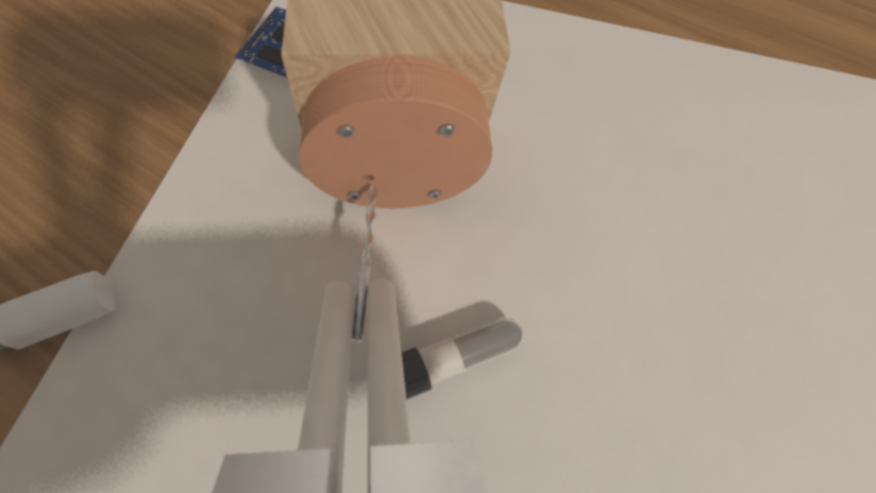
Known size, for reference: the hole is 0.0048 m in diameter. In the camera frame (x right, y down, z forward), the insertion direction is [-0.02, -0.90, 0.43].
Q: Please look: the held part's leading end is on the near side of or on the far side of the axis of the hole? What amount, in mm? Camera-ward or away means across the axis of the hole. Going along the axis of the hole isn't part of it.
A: Far side, 2.5 mm
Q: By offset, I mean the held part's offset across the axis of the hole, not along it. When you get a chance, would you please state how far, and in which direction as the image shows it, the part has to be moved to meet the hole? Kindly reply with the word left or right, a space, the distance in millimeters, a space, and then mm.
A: left 2.2 mm
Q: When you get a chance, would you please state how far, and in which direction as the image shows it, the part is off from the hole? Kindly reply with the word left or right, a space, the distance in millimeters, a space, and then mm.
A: right 2.2 mm
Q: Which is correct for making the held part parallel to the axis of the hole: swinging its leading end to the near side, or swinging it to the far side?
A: Near side
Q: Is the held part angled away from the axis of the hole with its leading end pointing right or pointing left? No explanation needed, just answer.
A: Right
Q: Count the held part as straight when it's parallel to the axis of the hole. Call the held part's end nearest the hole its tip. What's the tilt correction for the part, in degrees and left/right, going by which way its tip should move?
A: 5° left
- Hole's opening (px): (367, 178)
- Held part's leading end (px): (373, 187)
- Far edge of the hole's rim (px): (367, 181)
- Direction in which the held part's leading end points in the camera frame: [0.08, -0.87, 0.49]
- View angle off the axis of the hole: 59 degrees
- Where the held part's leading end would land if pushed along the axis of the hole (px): (373, 181)
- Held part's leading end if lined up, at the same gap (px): (367, 184)
